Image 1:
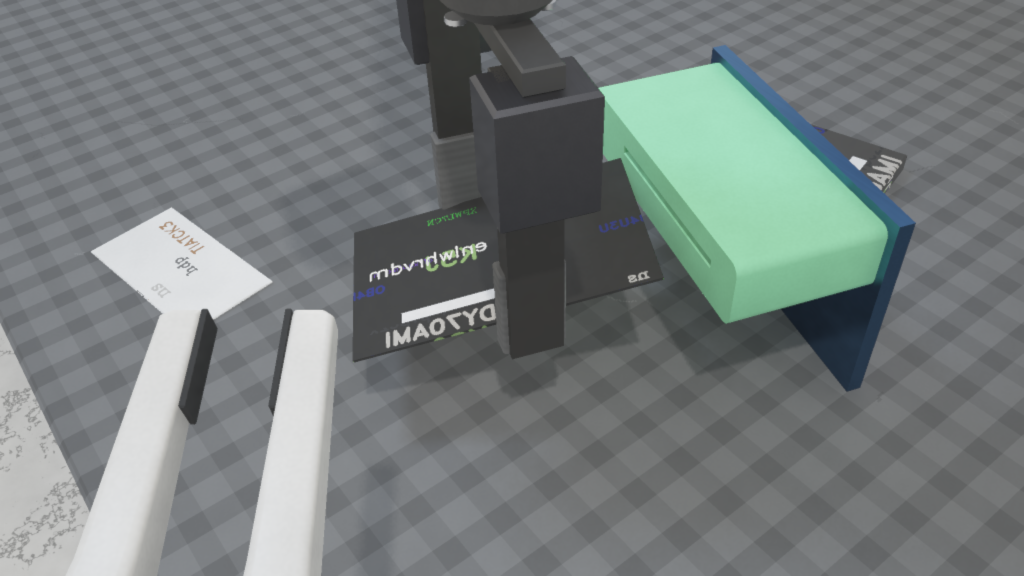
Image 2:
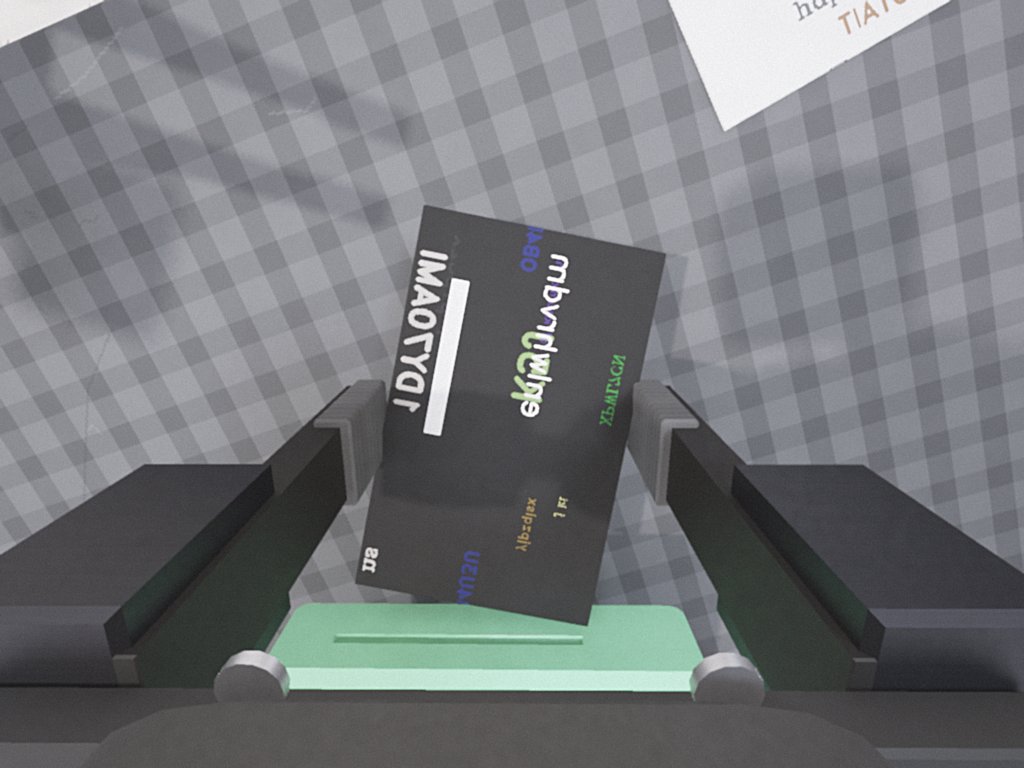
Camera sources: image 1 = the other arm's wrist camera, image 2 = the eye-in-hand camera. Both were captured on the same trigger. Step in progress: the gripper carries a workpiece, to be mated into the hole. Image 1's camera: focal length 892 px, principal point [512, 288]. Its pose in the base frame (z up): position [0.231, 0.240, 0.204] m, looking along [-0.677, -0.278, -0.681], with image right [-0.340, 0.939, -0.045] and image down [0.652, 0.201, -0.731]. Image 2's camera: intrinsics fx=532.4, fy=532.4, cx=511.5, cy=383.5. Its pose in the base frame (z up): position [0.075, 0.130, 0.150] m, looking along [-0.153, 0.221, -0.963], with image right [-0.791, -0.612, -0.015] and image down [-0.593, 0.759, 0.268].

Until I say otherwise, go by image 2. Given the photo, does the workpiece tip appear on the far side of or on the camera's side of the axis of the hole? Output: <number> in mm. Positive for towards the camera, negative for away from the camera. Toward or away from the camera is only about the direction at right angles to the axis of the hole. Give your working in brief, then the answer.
Image 2: tip at [471, 604], hole at [458, 639]
Image 1: tip at [641, 213], hole at [663, 202]
Let g be the gap along the axis, d the offset away from image 2's camera, and s the offset to the right in image 2
s ≈ 3.3 mm
In image 2 it looks 6.8 mm out along the axis: 0.76 g + 0.66 d - 0.01 s = 6.8
In image 1 it looks 1.7 mm across the axis (down is positive): 0.83 d - 0.56 s = 1.7
Solving: g = 5.3 mm, d = 4.3 mm
Answer: -4.3
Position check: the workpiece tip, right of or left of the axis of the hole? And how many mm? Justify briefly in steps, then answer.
Tip at [471, 604], hole at [458, 639]
Gap along the axis ≈ 5.4 mm
Pushed straight in, it lands at [472, 624]
Its miss has a component of 14.8 px right
Scale that way ≈ 4.44 px/mm
Offset = 14.8 / 4.44 = 3.3 mm
Answer: right, 3.3 mm
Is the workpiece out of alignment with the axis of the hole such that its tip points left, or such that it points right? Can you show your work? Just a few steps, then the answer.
Tip at [471, 604]
50 mm back along its center line: [514, 390]
If it were straight, that would be at [466, 395]
The difference has a component of 50.6 px right
At about 4.69 px/mm, that's 50.6 / 4.69 = 10.8 mm
Its rear end leans asin(10.8 / 50) = 12° that way, so its tip points left
Answer: left
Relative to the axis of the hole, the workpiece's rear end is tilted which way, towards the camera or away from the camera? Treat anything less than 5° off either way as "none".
away
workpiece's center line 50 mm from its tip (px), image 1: [471, 260]
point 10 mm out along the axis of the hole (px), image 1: [630, 210]
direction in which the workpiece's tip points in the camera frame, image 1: [0.96, -0.26, -0.09]
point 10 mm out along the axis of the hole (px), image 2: [456, 601]
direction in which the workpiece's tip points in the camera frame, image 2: [-0.19, 0.98, 0.06]
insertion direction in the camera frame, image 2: [0.00, 0.96, 0.27]
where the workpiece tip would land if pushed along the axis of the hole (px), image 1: [658, 209]
